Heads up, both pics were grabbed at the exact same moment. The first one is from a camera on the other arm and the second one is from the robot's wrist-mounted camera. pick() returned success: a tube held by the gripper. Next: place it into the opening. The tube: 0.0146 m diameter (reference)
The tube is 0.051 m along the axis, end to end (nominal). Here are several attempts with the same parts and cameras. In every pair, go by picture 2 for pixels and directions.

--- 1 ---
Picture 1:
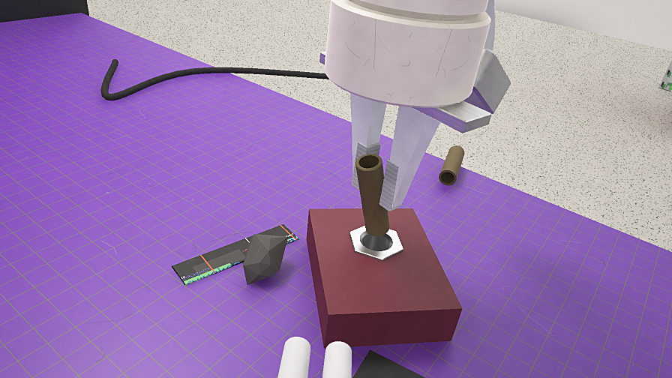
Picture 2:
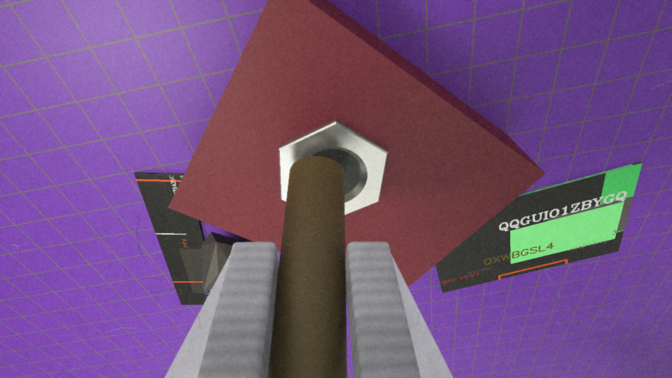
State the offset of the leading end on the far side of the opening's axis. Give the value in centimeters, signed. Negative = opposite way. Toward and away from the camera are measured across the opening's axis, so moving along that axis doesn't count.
-0.46
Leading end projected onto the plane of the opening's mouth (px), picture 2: (316, 164)
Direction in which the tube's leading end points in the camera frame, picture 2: [0.00, -0.80, 0.59]
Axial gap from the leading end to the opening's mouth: 0.49 cm

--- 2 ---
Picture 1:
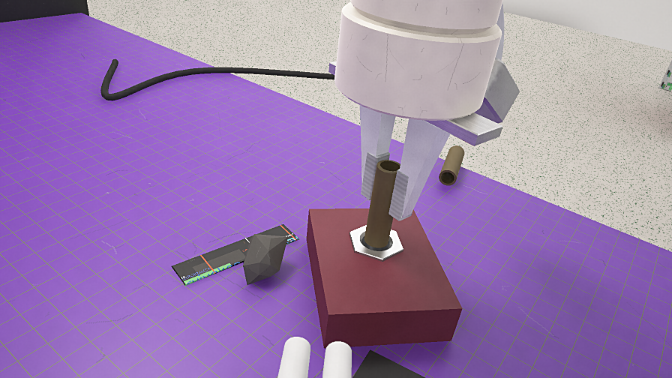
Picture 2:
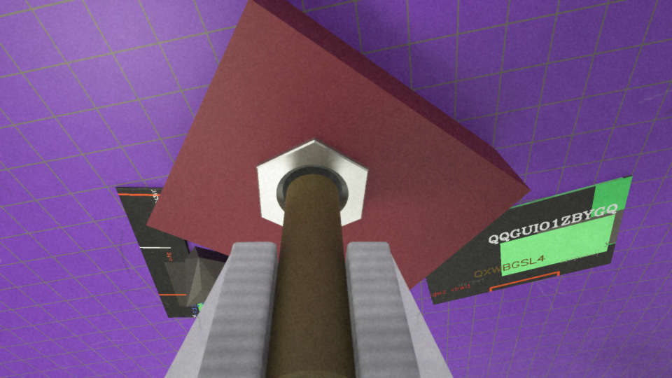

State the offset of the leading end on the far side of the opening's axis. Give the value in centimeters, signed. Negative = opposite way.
0.00
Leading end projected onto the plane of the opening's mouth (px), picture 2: (312, 195)
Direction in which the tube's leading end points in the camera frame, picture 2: [-0.05, -0.59, 0.80]
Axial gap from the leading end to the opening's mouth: 0.01 cm

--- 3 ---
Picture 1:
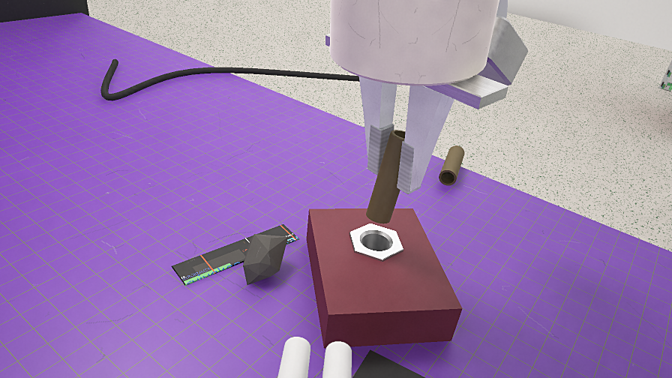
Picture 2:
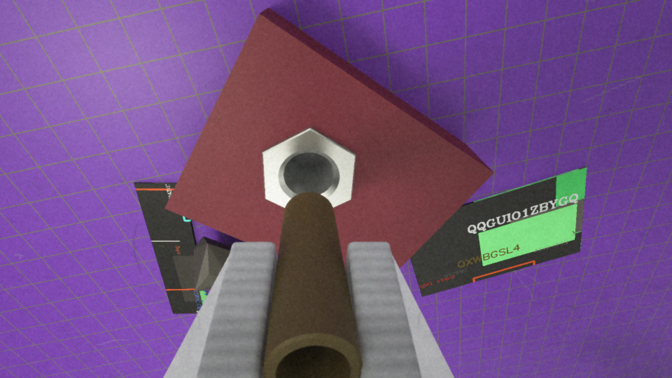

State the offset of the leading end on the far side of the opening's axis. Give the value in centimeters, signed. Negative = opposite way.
+0.20
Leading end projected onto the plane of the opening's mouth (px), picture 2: (308, 183)
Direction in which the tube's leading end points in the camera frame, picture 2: [-0.09, -0.38, 0.92]
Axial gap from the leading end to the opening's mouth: 1.81 cm

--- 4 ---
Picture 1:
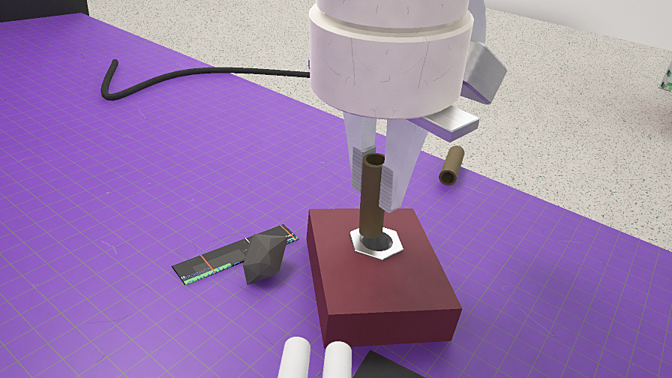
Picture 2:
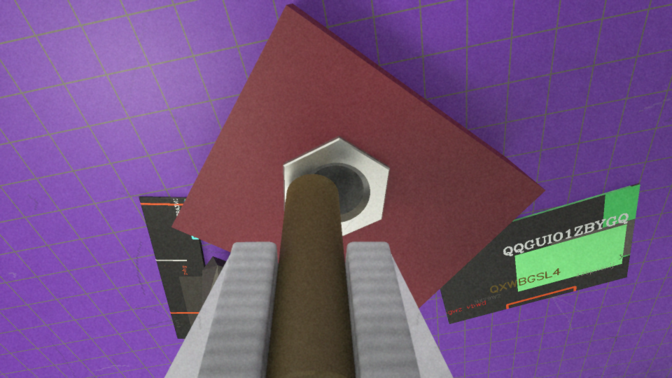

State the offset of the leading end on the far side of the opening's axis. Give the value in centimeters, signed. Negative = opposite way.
-0.15
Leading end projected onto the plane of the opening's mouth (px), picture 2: (312, 190)
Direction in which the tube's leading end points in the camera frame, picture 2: [-0.05, -0.59, 0.80]
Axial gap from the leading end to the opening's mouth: 0.27 cm

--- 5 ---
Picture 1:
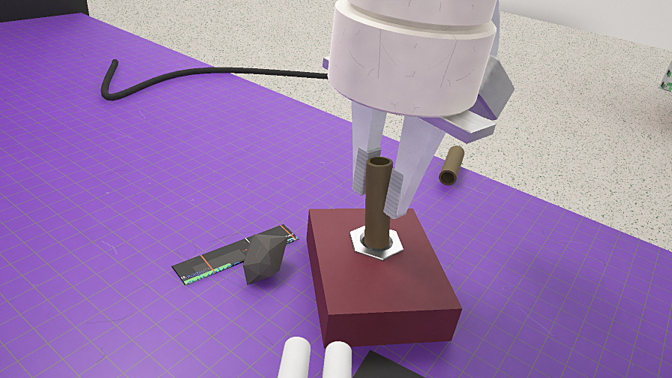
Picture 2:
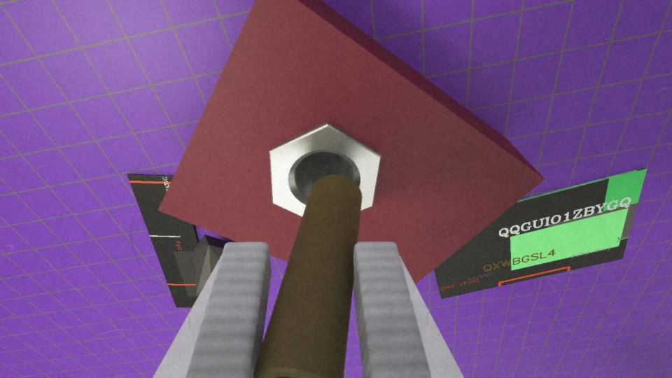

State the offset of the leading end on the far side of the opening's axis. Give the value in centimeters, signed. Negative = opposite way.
+0.35
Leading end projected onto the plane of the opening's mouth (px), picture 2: (335, 191)
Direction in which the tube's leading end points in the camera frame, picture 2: [0.13, -0.59, 0.80]
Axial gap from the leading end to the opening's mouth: 0.24 cm

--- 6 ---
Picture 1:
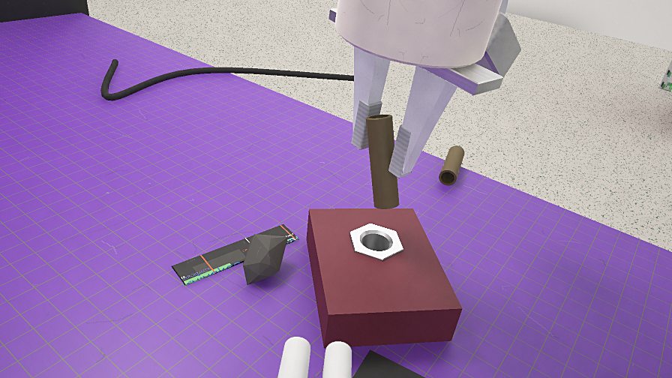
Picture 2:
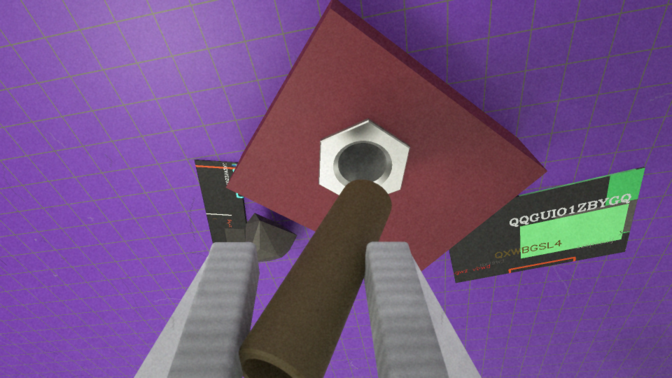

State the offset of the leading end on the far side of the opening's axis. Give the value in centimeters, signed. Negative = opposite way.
-0.39
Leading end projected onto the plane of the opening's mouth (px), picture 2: (362, 157)
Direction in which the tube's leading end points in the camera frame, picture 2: [0.36, -0.53, 0.77]
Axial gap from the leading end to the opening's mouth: 2.42 cm
